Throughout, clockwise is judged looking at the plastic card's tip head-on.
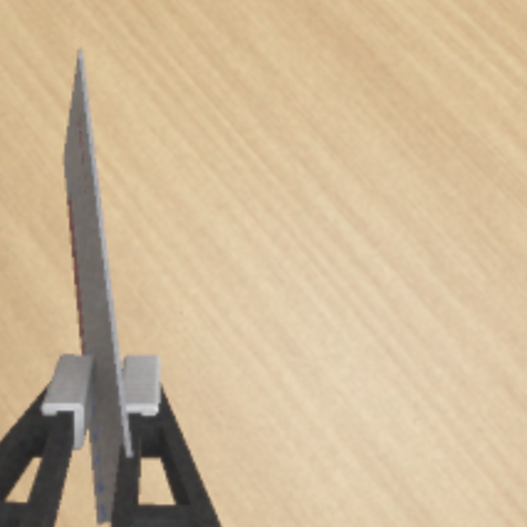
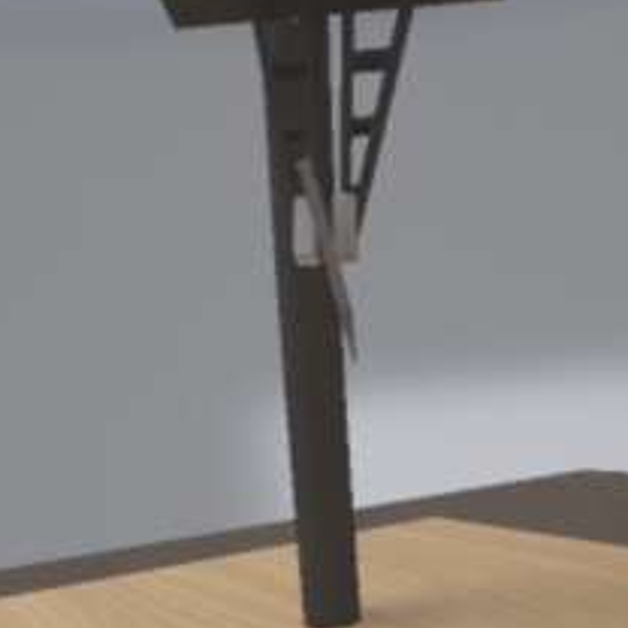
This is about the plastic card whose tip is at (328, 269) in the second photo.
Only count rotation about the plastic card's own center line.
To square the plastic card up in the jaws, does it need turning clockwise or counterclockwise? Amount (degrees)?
11 degrees clockwise
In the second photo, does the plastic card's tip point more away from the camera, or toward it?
toward
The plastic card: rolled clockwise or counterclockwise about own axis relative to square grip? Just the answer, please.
counterclockwise
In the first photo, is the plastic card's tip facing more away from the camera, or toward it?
away
